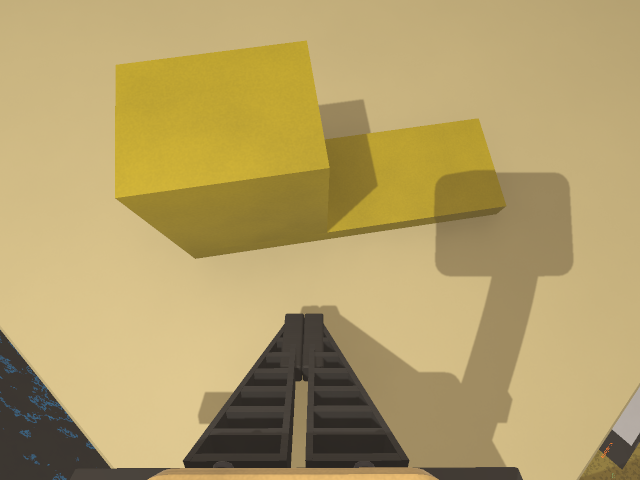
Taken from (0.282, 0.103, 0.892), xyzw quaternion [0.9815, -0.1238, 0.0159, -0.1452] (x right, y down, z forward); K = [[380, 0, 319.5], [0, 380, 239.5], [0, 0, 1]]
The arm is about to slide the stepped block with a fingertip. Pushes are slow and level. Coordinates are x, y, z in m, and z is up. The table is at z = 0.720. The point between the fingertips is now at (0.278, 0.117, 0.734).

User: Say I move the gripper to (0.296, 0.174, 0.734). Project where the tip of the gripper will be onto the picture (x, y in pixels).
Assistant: (314, 186)

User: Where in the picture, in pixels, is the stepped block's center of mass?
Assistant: (272, 170)

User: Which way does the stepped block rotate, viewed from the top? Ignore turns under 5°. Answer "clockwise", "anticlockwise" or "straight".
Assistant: anticlockwise
